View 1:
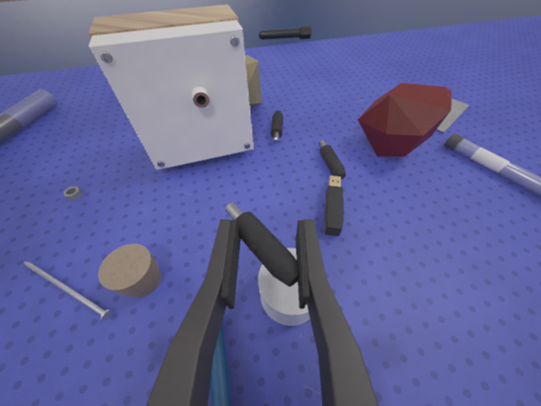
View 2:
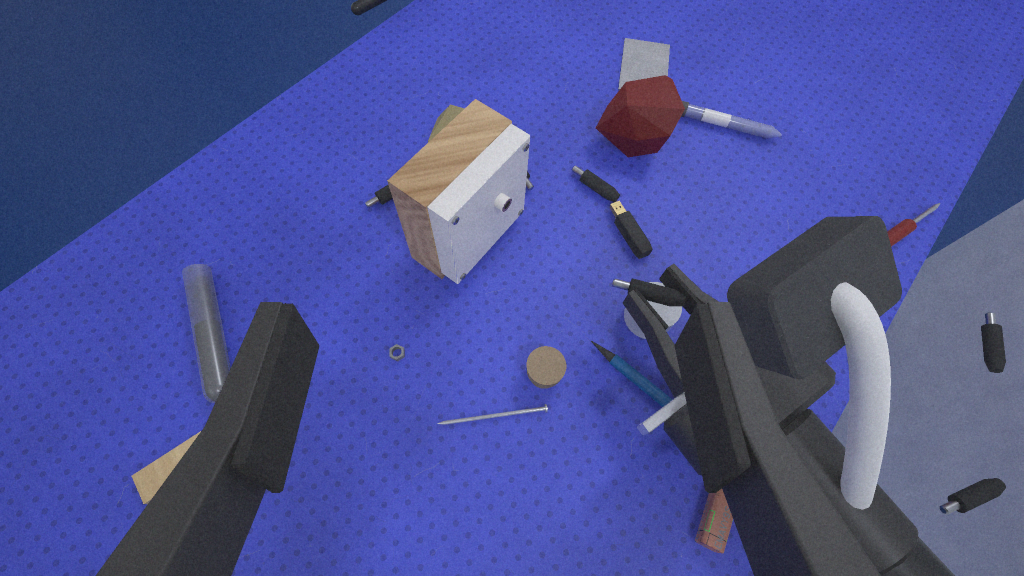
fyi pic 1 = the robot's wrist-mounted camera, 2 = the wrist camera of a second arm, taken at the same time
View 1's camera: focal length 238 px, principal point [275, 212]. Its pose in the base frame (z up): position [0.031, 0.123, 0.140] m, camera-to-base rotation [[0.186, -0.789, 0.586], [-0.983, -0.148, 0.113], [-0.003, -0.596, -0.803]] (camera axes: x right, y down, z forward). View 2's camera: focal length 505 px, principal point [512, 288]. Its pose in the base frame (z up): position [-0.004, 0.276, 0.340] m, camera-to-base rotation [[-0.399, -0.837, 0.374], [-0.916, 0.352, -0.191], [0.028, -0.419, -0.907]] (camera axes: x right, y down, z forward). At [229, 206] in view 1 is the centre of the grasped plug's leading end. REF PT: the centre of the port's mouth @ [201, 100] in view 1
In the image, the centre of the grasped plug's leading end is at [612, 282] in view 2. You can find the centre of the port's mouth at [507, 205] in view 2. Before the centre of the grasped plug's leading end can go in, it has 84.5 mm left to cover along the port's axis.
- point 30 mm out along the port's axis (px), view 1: [208, 126]
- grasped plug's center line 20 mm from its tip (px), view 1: [255, 235]
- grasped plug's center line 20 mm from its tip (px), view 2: [644, 290]
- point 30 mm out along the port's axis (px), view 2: [544, 229]
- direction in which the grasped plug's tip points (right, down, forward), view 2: [-0.96, -0.26, 0.11]
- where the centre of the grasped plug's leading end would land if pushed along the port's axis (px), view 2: [506, 211]
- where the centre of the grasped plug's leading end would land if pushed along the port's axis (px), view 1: [202, 110]

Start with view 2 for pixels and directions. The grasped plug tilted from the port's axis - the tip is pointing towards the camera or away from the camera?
towards

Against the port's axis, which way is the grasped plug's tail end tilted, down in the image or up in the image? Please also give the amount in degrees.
19° up

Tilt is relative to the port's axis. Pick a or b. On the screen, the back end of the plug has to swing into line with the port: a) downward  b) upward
a

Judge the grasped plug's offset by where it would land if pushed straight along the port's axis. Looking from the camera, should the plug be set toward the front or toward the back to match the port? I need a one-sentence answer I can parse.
It should be set toward the front.

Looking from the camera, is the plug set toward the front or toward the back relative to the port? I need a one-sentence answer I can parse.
It is set toward the back.

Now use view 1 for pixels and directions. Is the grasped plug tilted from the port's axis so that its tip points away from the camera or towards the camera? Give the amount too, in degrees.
1° away

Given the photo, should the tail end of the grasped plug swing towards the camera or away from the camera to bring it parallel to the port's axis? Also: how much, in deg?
1° away

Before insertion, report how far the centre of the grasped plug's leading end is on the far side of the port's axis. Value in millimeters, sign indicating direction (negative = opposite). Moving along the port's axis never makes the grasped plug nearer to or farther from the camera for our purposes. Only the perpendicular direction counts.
6.8
